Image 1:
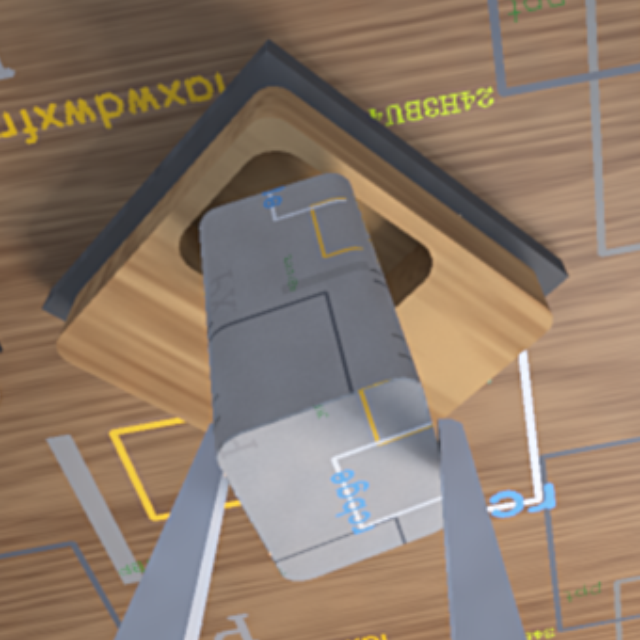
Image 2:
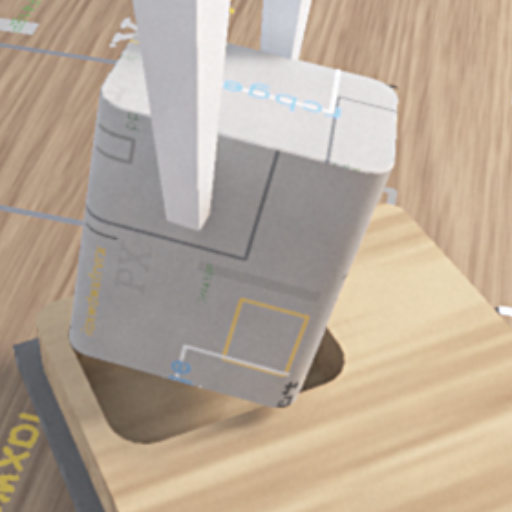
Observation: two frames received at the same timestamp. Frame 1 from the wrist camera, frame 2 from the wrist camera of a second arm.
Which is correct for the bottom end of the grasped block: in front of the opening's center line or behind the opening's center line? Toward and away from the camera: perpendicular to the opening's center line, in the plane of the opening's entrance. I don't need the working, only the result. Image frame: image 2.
in front
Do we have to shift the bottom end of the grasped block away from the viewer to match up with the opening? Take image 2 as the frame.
yes
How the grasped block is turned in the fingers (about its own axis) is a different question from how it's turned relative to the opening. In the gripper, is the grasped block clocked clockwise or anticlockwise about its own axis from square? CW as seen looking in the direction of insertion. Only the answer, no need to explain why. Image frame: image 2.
anticlockwise
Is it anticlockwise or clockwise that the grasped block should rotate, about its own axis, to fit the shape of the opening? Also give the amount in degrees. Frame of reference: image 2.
36 deg anticlockwise
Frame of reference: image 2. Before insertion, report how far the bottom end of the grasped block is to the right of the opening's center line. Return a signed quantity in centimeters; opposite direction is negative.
-0.3
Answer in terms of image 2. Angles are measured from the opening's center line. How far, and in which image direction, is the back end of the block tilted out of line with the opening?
9° to the right
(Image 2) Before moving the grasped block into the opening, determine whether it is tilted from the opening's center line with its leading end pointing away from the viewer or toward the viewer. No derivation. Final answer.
toward
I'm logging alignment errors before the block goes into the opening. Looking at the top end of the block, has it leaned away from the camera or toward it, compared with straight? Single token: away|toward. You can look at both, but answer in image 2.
away
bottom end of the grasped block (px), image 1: (298, 267)
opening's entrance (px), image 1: (308, 256)
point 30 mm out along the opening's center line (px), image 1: (306, 351)
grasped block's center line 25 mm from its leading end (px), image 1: (317, 354)
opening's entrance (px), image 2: (204, 344)
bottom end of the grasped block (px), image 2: (193, 329)
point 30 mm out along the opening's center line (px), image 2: (211, 241)
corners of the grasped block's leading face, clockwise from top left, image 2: (106, 255), (310, 311), (294, 414), (62, 349)
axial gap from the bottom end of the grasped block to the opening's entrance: 0.6 cm
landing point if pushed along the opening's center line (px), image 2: (192, 348)
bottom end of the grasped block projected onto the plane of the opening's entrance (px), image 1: (299, 250)
